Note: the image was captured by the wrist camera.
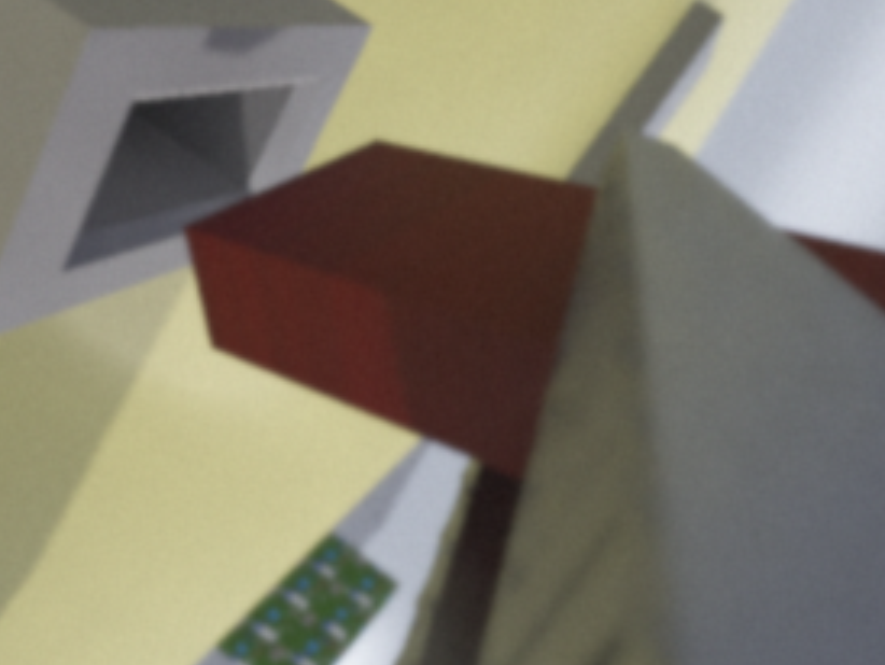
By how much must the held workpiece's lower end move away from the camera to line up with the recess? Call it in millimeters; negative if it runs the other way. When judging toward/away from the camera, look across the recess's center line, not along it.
0.8
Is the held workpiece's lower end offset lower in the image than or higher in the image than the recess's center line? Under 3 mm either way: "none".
none
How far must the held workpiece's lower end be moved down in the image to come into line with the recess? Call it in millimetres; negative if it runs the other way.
-0.8
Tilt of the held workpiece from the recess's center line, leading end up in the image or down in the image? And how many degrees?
13.0° down
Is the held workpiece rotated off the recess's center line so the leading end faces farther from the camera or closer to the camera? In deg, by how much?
26.7° farther
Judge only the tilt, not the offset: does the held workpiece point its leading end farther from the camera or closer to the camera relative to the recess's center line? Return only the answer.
farther
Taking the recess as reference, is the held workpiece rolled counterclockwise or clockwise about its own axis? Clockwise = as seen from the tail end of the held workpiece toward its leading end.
counterclockwise
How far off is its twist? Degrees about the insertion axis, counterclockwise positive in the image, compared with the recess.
+17.8
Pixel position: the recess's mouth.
[209, 163]
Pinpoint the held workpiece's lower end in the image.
[295, 235]
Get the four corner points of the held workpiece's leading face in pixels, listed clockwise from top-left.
[185, 228], [370, 144], [383, 240], [210, 339]
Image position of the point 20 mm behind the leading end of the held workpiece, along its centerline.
[456, 284]
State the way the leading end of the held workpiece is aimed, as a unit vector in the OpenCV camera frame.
[-0.84, -0.19, 0.51]
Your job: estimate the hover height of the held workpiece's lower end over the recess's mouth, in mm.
12.0
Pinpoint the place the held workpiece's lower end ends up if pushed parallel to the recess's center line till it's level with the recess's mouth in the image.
[200, 167]
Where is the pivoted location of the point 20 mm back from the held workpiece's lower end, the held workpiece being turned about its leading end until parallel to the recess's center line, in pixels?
[462, 355]
